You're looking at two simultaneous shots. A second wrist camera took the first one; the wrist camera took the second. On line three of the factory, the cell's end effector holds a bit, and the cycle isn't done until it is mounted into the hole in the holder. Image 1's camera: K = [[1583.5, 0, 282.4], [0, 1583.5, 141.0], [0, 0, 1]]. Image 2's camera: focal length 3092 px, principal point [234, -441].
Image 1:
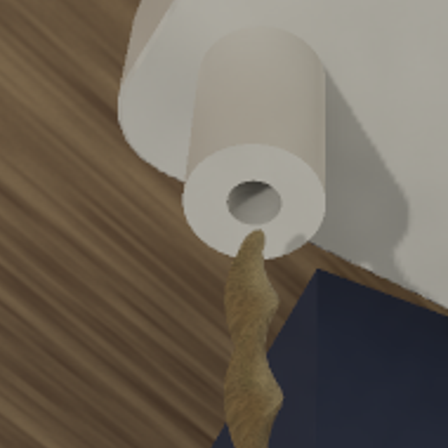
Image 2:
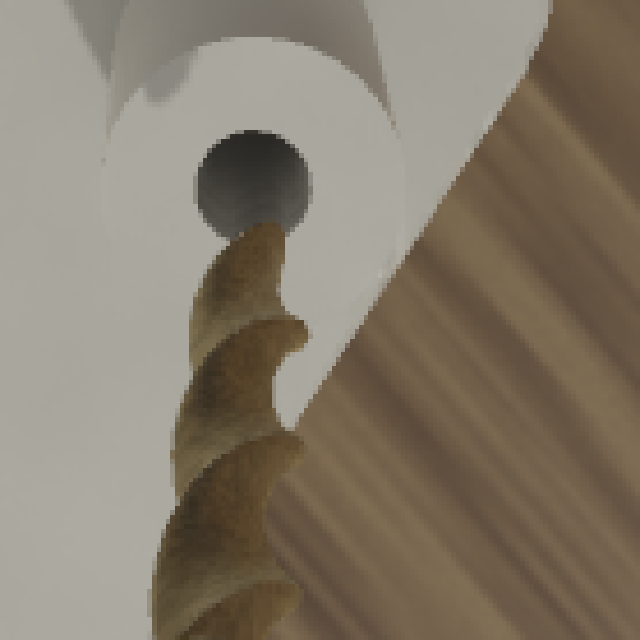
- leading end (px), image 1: [251, 249]
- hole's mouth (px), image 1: [254, 203]
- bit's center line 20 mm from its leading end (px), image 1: [253, 402]
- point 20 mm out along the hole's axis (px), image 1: [245, 341]
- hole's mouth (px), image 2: [253, 188]
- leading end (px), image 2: [254, 273]
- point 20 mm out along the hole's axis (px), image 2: [263, 343]
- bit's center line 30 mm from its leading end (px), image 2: [228, 572]
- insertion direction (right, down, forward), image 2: [-0.01, -0.09, 1.00]
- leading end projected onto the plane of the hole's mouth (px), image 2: [250, 211]
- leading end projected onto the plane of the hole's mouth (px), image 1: [254, 194]

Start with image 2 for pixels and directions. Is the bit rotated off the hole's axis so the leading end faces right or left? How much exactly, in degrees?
right, 2.7°

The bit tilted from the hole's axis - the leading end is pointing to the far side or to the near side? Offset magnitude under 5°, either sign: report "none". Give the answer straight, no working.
none

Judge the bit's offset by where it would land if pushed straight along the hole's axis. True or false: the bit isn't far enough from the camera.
False

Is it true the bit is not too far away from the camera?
No

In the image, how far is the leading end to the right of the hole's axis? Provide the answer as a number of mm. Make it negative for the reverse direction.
-0.2

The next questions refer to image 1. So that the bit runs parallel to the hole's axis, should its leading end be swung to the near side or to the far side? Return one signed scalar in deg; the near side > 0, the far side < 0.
0.2

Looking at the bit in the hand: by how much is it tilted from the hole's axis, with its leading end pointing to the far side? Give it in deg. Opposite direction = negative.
0.2
